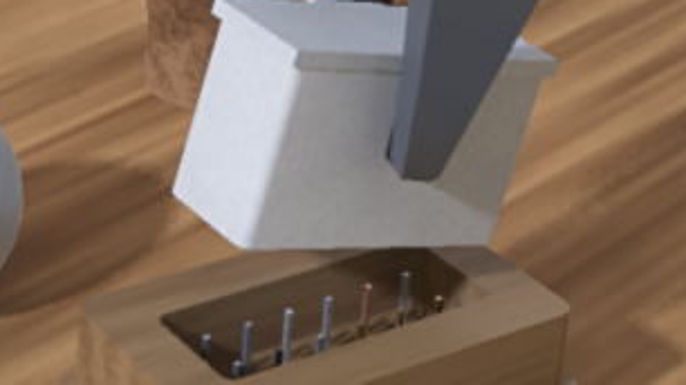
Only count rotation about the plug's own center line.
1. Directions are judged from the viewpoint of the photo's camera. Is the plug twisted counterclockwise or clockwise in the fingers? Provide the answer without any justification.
counterclockwise
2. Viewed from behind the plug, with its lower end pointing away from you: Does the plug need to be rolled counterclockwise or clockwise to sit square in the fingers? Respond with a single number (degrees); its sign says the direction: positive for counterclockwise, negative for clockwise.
-19
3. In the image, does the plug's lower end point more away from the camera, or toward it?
away
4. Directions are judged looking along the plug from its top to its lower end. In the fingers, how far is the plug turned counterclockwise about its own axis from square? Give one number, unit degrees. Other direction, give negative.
+19
